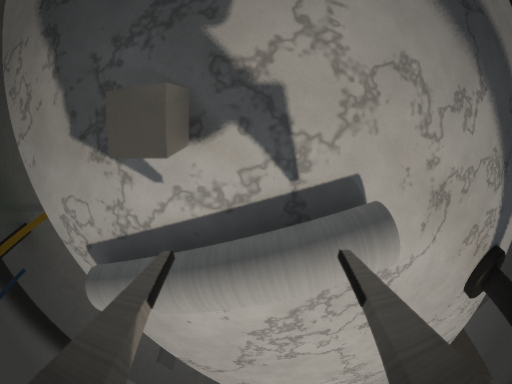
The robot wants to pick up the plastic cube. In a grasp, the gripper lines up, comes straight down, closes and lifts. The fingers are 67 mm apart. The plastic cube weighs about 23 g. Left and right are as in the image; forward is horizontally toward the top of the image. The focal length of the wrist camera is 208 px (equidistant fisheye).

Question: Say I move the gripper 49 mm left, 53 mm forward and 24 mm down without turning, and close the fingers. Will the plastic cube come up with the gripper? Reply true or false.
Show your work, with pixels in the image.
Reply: Open fingertips: [94, 127] and [218, 110]
Their height above the table: 17 mm
Way in: clear.
The fingers overlap it by 12 mm from their tips.
Width at the pads: 29 mm
Once gripped, the pads press on it head-on.
Weight: about 23 g
Center of mass: [150, 120], 1 mm horizontally from the middle of where it's gripped
The pads can hold that.
Answer: true

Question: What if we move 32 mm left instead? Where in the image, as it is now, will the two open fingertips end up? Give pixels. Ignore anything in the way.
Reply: [114, 247] and [260, 256]

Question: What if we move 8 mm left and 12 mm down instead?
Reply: [166, 237] and [313, 237]

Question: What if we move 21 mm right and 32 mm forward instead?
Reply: [216, 178] and [399, 179]

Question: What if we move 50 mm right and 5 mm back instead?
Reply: [297, 266] and [419, 250]
